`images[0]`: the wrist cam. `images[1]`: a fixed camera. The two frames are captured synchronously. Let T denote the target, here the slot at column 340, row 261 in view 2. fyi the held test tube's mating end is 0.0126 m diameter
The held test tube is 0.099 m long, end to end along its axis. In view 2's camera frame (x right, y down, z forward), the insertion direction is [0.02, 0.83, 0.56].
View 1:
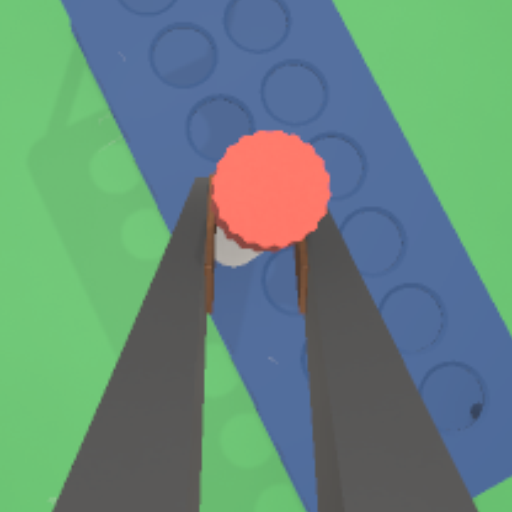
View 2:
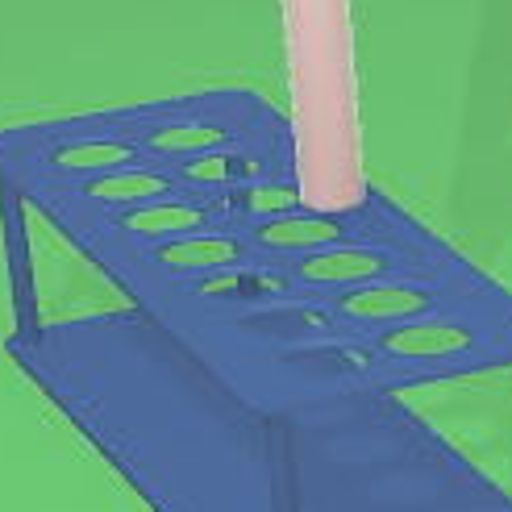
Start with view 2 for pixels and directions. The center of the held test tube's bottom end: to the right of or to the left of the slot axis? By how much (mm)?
left, 0.3 mm
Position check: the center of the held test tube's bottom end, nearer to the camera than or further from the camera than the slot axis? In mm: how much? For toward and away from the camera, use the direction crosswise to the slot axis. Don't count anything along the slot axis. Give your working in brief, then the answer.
Tip at (333, 201), slot at (340, 261)
Gap along the axis ≈ 1.6 mm
Pushed straight in, it lands at (334, 209)
Its miss has a component of 52.2 px further from the camera
Scale that way ≈ 1.9 px/mm
Offset = 52.2 / 1.9 = 27.5 mm
Answer: further, 27.5 mm
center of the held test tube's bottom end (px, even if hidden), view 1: (233, 240)
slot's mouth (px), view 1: (220, 128)
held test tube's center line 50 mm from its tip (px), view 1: (247, 221)
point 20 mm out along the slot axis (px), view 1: (223, 111)
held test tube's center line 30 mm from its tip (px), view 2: (319, 52)
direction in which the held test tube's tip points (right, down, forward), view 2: [0.02, 0.83, 0.56]
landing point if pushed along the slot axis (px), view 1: (232, 240)
